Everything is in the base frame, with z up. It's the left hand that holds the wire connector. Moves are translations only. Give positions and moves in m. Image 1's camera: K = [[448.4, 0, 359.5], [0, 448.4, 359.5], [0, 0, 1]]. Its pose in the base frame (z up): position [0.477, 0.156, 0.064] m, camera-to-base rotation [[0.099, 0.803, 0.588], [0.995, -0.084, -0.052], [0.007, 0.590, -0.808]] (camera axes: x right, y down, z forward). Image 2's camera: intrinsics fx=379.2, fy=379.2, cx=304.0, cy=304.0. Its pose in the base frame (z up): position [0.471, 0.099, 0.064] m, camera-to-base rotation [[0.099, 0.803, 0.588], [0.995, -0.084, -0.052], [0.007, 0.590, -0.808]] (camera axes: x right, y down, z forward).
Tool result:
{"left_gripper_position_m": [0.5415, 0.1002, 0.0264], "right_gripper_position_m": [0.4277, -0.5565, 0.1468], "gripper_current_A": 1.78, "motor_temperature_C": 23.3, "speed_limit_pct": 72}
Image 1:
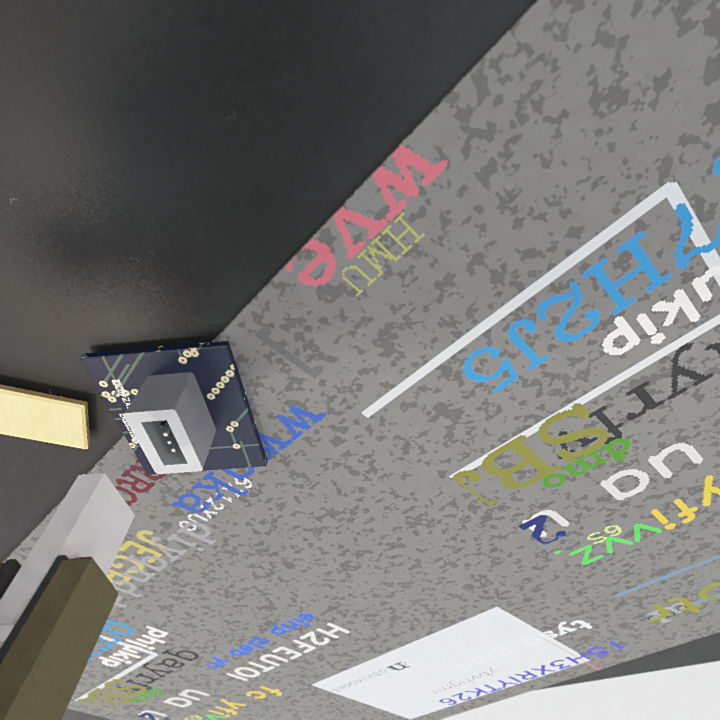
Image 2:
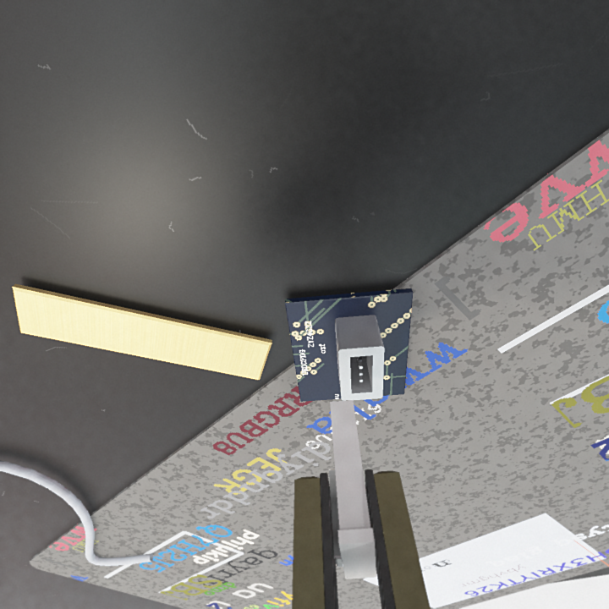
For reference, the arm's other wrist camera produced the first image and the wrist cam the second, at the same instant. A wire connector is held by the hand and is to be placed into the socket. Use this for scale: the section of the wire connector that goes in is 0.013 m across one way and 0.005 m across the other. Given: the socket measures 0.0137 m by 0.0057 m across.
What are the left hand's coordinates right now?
[0.5415, 0.1002, 0.0264]
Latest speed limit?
72%
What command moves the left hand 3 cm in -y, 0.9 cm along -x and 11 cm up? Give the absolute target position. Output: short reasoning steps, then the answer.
Now at [0.5415, 0.1002, 0.0264]
Move by [-0.0090, -0.0300, 0.1100]
x: 0.5415 - 0.0090 = 0.5325
y: 0.1002 - 0.0300 = 0.0702
z: 0.0264 + 0.1100 = 0.1364
So: [0.5325, 0.0702, 0.1364]
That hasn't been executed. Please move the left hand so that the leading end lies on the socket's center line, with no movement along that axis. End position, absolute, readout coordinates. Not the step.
[0.5427, 0.1061, 0.0264]
